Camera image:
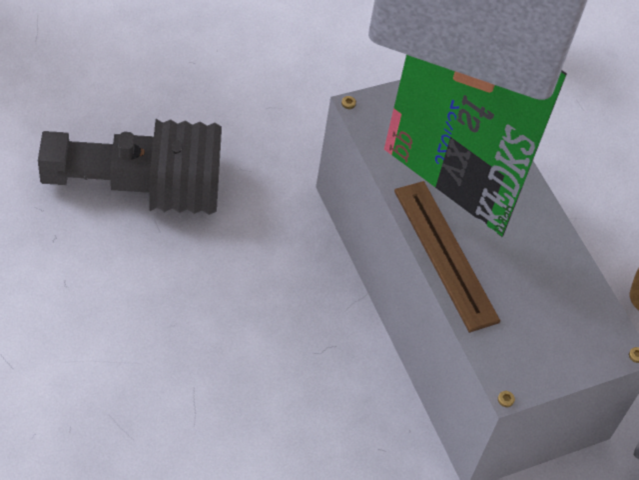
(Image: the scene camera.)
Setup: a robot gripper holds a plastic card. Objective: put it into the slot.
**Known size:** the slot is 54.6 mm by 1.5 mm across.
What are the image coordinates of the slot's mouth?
(446, 252)

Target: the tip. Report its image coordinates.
(442, 192)

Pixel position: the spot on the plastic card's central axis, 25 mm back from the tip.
(455, 149)

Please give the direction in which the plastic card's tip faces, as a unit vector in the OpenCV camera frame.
[-0.11, 0.56, 0.82]

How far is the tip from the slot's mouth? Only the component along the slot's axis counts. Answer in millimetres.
23.5 mm

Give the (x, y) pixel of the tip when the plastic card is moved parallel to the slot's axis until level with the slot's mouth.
(431, 230)

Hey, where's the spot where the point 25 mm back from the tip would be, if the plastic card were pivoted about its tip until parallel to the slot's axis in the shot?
(455, 148)

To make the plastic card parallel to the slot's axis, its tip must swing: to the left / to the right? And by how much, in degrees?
0.4 degrees right

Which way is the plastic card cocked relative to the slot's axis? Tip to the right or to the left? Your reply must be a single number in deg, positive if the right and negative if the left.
-0.4

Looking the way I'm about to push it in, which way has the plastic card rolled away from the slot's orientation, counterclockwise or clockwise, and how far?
Counterclockwise, 26.6°.

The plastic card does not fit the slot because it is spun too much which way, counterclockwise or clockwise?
counterclockwise

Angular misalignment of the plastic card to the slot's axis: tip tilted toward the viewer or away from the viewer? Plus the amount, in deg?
0.5 degrees away

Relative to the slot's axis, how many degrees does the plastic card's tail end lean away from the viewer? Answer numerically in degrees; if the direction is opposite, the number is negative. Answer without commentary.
-0.5

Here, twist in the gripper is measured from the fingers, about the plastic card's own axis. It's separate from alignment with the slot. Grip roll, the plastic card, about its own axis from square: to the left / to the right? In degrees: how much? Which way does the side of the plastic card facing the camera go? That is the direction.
20.9 degrees left

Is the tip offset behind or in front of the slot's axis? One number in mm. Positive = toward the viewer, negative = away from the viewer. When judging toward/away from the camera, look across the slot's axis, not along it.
-7.6

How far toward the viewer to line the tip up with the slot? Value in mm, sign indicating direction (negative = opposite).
7.6

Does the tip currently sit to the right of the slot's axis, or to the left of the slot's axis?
Left

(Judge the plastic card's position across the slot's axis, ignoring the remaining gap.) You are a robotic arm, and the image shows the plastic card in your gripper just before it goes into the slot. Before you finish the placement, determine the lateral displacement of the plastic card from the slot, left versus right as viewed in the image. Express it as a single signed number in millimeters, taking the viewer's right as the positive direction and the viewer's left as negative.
-7.6 mm

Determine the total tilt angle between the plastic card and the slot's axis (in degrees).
0.6
